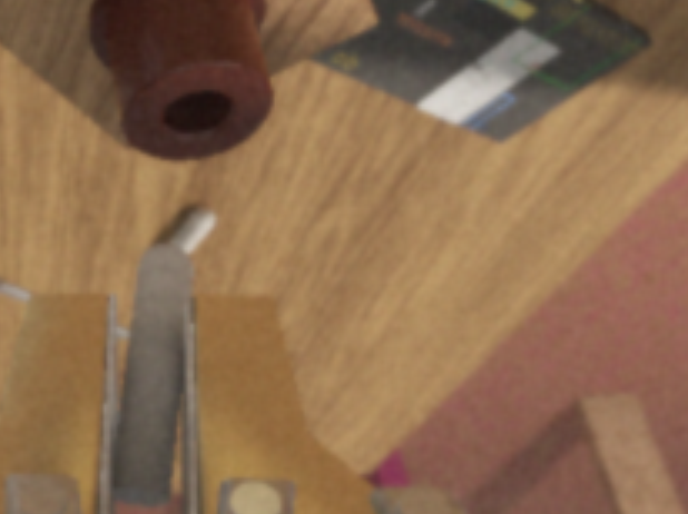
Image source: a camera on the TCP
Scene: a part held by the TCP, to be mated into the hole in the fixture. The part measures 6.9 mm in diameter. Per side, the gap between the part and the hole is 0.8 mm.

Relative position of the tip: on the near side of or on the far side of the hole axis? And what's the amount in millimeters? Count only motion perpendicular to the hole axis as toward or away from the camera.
7 mm to the far side

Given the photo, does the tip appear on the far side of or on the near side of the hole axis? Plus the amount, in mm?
7 mm to the far side

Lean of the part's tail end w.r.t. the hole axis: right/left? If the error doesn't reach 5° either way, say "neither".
left

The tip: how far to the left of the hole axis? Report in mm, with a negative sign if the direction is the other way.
7

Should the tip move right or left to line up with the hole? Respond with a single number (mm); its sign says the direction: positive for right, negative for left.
7

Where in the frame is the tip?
(168, 247)

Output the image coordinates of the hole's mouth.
(197, 116)

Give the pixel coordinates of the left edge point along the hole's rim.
(164, 124)

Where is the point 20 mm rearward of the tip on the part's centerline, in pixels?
(151, 394)

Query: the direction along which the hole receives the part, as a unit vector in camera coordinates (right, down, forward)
[-0.13, -0.88, 0.45]

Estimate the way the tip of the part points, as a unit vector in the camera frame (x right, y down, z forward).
[0.13, -0.89, 0.44]
